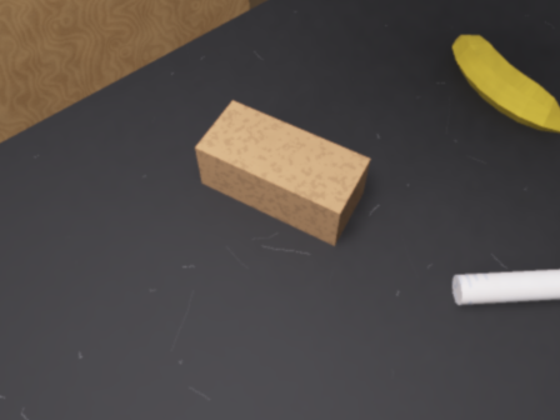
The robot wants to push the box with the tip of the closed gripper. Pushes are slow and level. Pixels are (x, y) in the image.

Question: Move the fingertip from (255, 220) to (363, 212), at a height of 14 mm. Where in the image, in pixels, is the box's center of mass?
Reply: (282, 171)

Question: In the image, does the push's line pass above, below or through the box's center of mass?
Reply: Below it

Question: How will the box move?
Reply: It slides, and turns counterclockwise by about 25° (seen from above).
